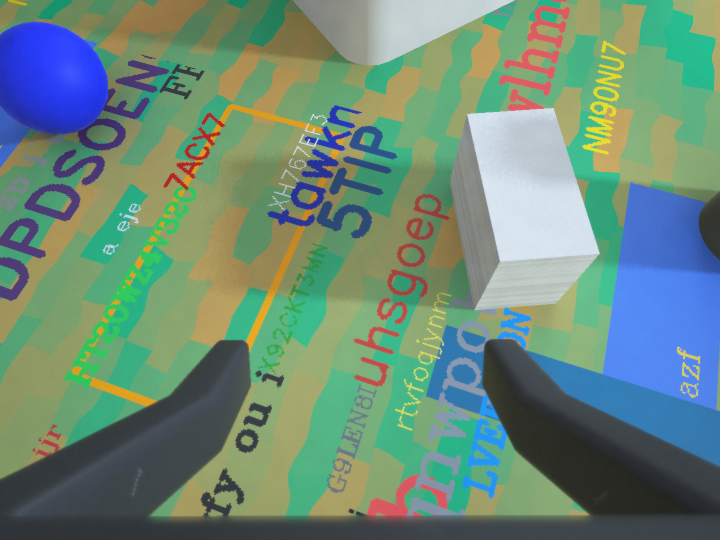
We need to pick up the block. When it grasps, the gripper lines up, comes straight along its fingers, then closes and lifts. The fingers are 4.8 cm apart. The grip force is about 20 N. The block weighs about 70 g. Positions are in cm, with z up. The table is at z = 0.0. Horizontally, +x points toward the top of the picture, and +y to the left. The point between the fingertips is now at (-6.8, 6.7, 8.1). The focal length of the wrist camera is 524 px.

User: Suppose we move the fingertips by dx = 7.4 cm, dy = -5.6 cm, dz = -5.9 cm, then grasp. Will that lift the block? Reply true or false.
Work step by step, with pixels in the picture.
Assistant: Open fingertips: (449, 211) and (580, 210)
Their height above the table: 2.2 cm
Way in: clear.
The fingers overlap it by 3.0 cm from their tips.
Width at the pads: 3.2 cm
Once gripped, the pads press on it head-on.
Weight: about 70 g
Center of mass: (512, 211)
The pads can hold that.
Answer: true
